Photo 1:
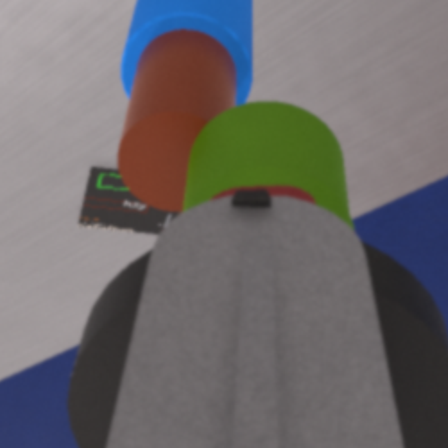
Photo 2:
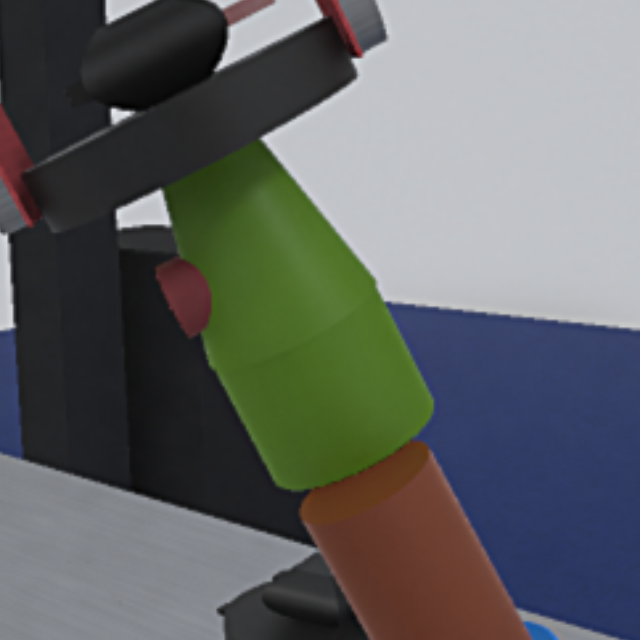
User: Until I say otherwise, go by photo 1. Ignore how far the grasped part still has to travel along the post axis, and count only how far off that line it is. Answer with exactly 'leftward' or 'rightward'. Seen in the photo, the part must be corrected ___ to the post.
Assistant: leftward
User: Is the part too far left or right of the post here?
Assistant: right
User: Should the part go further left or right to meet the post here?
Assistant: left
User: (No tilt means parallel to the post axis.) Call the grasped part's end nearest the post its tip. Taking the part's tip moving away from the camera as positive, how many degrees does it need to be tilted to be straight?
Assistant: 2°
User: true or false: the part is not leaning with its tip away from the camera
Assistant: true
